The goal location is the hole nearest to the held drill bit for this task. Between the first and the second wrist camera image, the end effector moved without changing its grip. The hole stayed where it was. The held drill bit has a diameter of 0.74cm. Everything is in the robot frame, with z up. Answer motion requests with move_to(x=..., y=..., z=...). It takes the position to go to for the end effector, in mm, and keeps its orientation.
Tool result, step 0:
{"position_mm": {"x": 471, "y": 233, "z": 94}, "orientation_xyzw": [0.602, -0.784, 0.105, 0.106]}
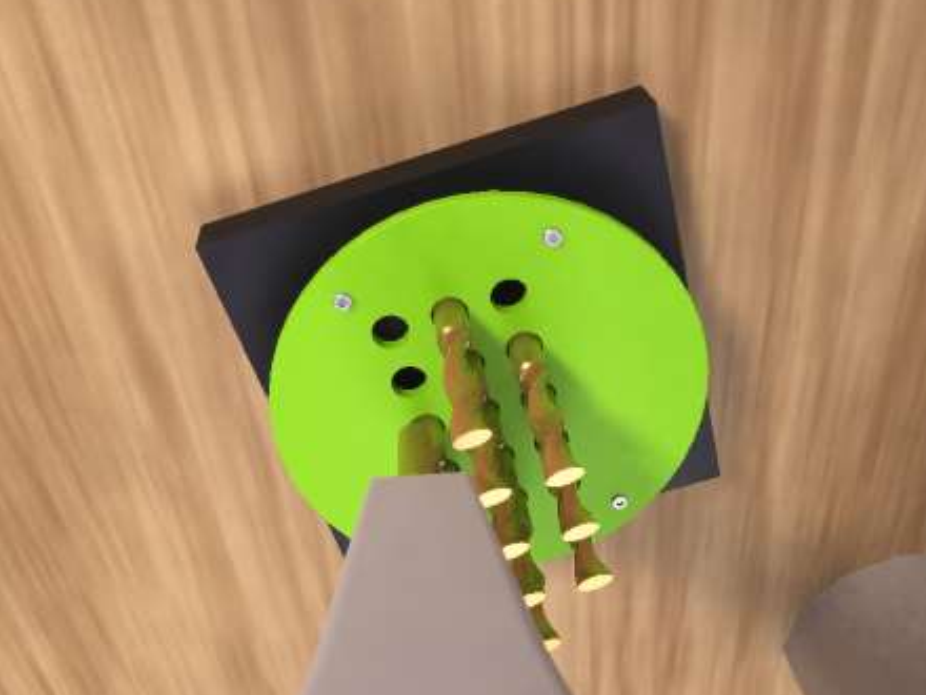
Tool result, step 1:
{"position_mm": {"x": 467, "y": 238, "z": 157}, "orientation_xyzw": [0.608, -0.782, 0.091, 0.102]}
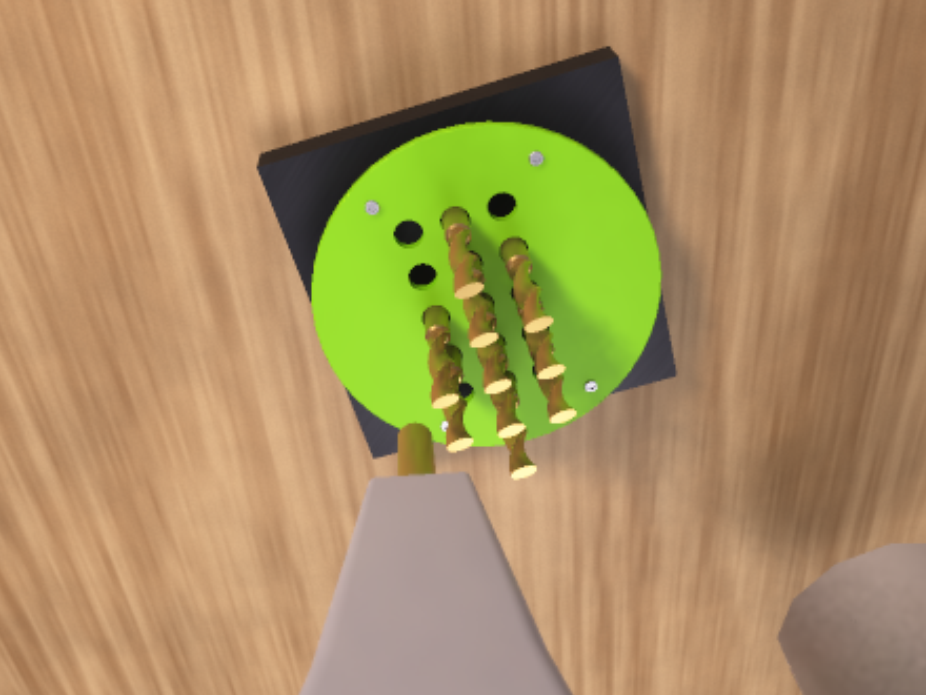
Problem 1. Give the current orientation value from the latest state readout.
[0.608, -0.782, 0.091, 0.102]
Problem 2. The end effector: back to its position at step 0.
move_to(x=471, y=233, z=94)
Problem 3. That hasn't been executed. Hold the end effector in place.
move_to(x=467, y=238, z=157)
